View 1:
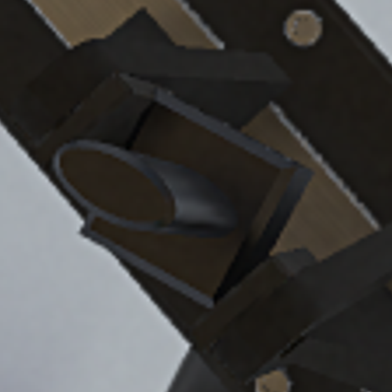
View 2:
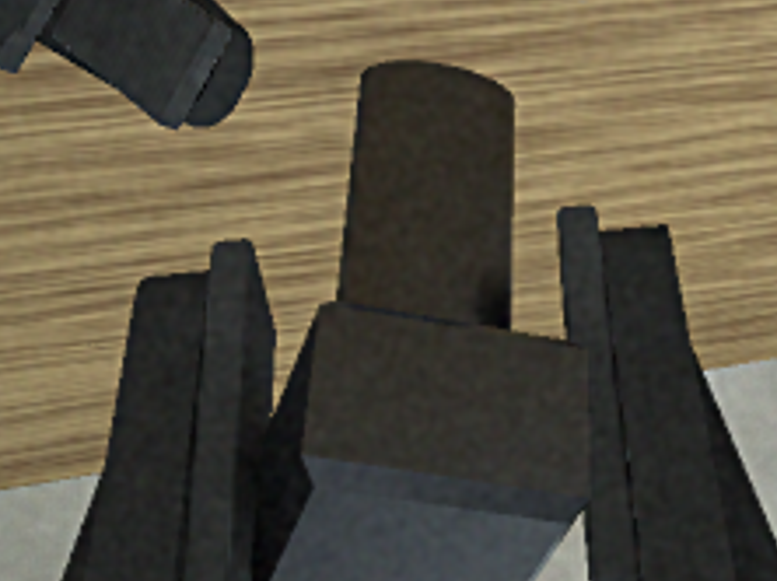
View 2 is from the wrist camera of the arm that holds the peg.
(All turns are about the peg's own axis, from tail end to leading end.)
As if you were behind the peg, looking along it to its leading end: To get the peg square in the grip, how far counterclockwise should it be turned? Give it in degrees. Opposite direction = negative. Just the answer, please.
+20

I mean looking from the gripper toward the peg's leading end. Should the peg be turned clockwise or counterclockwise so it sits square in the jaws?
counterclockwise

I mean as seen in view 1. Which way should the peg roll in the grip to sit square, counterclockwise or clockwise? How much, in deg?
clockwise, 20°

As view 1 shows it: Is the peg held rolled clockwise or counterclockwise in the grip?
counterclockwise

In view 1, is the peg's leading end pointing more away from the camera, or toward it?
toward
